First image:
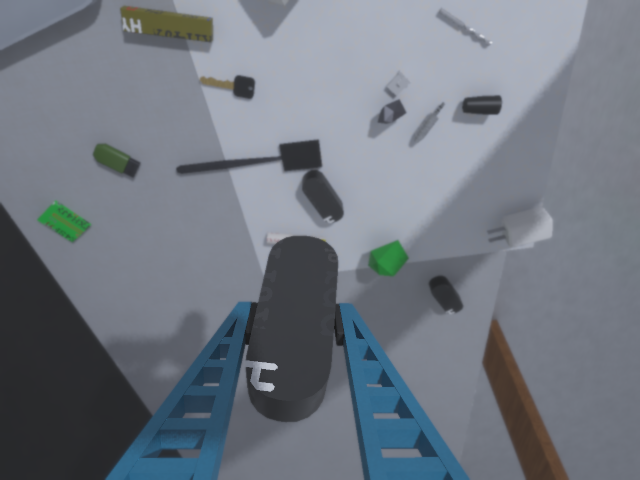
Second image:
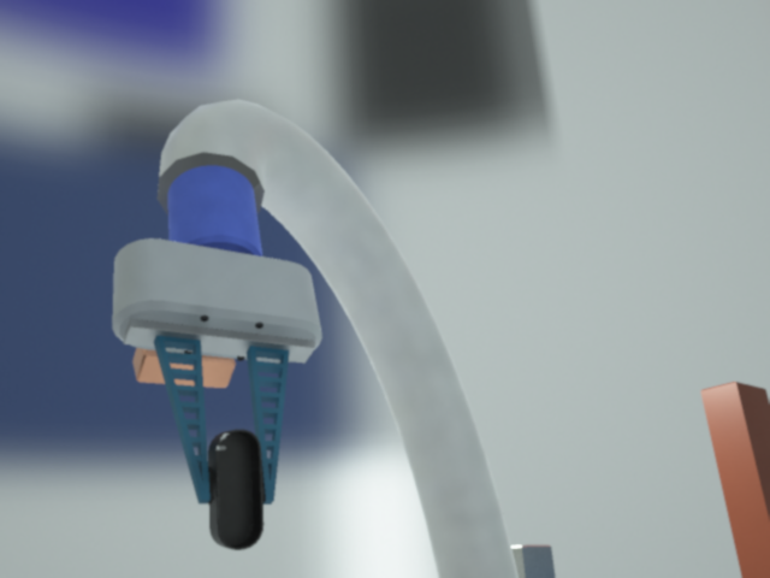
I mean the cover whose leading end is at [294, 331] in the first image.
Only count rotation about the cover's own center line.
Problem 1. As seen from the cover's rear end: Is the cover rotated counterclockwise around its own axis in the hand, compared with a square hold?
No
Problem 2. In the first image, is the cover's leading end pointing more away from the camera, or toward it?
Away
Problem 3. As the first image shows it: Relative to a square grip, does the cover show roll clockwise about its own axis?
Yes
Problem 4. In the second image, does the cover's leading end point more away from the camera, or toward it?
Toward
